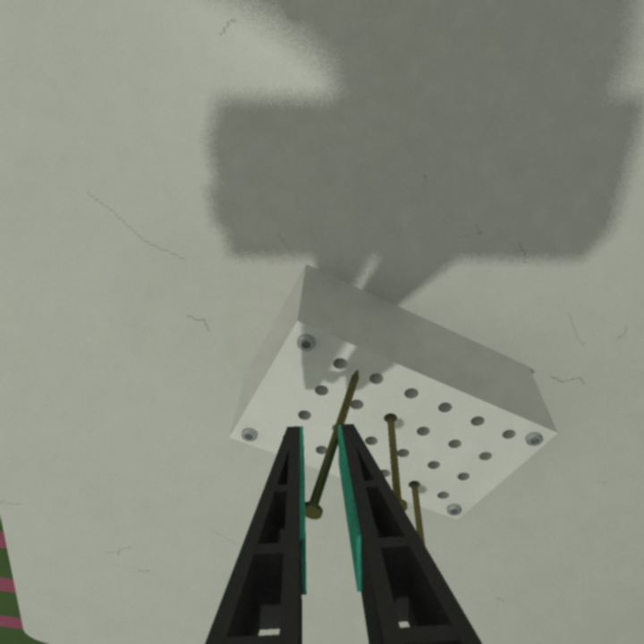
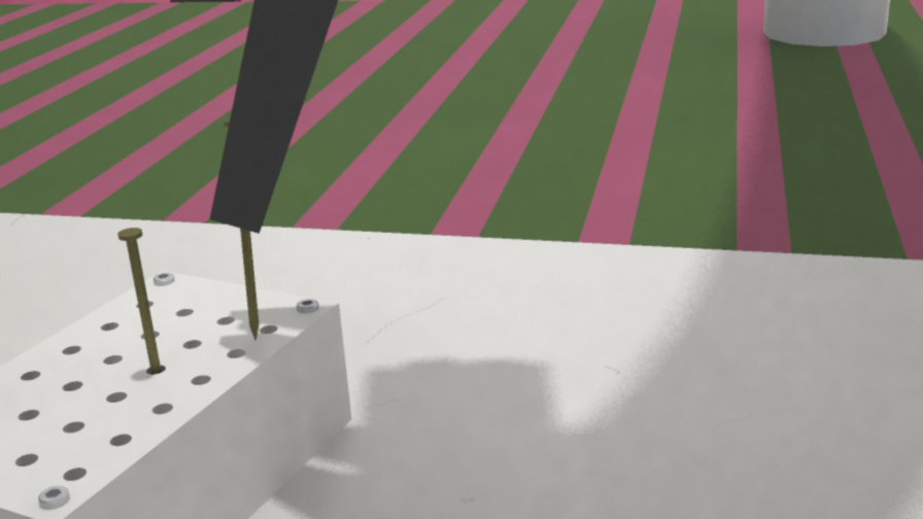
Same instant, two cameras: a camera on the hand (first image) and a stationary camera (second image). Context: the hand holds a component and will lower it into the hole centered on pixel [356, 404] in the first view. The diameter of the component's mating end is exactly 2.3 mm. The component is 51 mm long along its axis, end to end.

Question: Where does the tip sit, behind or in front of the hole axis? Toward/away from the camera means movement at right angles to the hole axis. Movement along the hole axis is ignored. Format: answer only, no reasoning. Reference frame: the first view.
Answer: In front

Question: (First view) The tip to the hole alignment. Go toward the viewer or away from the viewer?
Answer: Away

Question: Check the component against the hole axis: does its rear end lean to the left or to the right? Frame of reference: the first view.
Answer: Left

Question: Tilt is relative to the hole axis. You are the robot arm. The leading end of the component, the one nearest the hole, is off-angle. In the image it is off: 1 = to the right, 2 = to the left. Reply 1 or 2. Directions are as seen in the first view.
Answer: 1
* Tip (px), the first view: (357, 369)
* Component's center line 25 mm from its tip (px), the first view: (338, 429)
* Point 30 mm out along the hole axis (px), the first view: (357, 482)
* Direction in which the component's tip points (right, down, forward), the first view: [0.26, -0.56, 0.79]
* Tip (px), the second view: (255, 340)
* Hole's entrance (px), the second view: (192, 344)
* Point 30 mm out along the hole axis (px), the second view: (171, 225)
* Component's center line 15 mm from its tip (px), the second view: (249, 277)
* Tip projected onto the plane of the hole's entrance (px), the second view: (255, 340)
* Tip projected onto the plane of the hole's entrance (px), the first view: (357, 369)
